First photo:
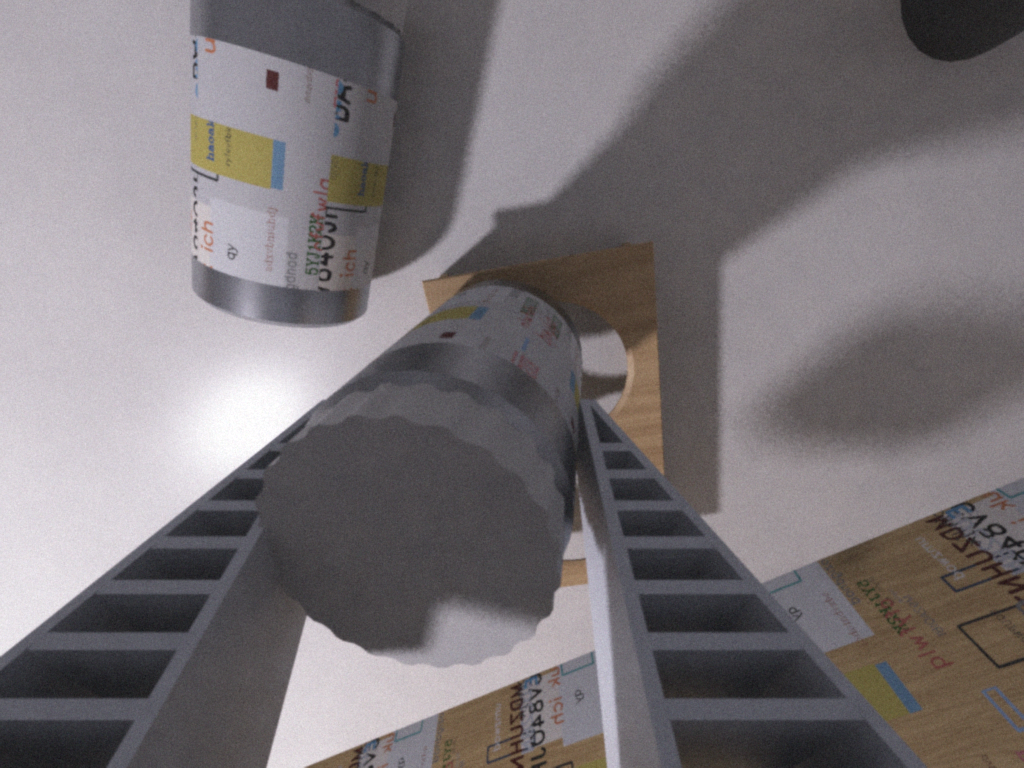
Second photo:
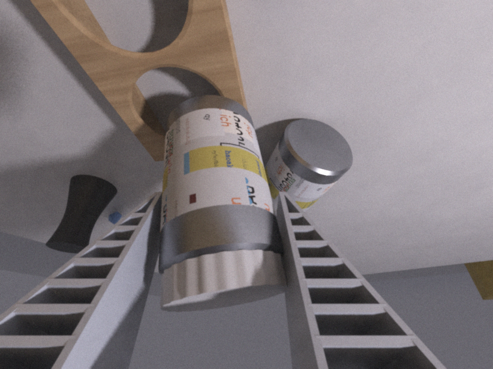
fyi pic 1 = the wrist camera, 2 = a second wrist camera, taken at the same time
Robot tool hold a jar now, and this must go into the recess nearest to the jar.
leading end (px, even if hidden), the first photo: (504, 356)
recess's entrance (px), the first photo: (552, 376)
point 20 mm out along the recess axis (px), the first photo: (557, 399)
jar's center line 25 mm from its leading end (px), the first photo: (490, 383)
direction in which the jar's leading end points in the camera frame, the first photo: [0.15, -0.38, 0.91]
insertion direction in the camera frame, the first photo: [0.00, -0.40, 0.91]
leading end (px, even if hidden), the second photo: (210, 130)
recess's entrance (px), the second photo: (180, 112)
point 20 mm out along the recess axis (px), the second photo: (175, 134)
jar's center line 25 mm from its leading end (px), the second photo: (213, 160)
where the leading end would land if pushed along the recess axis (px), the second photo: (211, 124)
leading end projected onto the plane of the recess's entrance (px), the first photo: (504, 350)
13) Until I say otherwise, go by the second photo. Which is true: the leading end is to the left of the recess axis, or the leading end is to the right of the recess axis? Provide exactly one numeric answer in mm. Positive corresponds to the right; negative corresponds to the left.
20.1
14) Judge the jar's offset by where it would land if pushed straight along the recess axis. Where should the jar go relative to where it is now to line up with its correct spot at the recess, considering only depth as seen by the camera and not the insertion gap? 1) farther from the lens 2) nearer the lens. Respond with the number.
2
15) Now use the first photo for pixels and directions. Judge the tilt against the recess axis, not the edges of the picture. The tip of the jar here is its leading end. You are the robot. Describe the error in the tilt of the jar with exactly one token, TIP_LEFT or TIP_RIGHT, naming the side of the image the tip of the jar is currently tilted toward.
TIP_RIGHT
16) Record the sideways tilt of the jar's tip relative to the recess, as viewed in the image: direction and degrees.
Right, 9°
